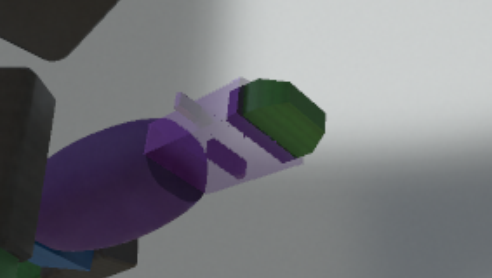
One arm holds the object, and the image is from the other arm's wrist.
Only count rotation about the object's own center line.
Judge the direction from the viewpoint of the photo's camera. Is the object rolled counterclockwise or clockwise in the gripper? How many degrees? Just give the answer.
7° clockwise
